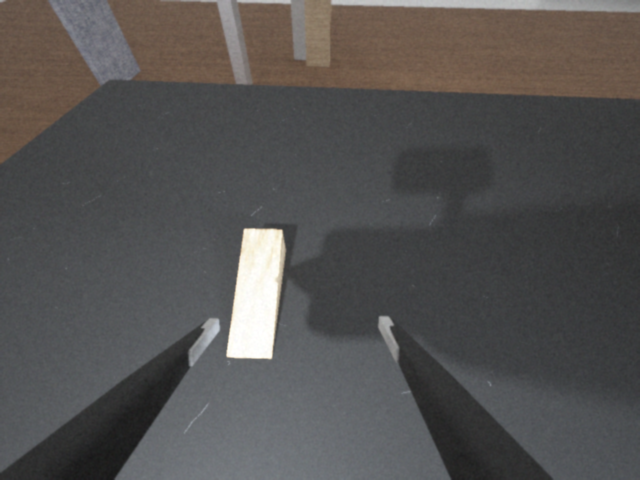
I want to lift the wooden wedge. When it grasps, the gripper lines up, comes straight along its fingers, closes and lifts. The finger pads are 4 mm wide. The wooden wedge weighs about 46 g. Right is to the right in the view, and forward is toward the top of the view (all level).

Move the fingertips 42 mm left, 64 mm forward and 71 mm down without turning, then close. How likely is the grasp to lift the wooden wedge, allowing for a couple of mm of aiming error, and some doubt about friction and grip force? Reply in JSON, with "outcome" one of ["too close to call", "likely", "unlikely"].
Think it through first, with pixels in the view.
Open fingertips: (212, 281) and (309, 279)
Their height above the table: 20 mm
Way in: clear.
The fingers overlap it by 3 mm from their tips.
Width at the pads: 36 mm
Once gripped, the pads press on it head-on.
Weight: about 46 g
Center of mass: (260, 276)
The pads can hold that.
Answer: {"outcome": "likely"}

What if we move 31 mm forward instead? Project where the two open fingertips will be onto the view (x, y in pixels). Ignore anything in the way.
(230, 275) and (371, 273)

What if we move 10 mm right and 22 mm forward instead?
(244, 288) and (390, 286)

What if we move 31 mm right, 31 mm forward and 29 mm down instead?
(285, 295) and (409, 293)

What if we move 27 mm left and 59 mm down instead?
(207, 352) and (327, 350)

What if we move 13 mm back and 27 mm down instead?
(228, 360) and (373, 358)

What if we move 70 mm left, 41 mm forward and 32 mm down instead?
(150, 284) and (269, 283)

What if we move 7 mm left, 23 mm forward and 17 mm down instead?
(224, 297) and (357, 296)
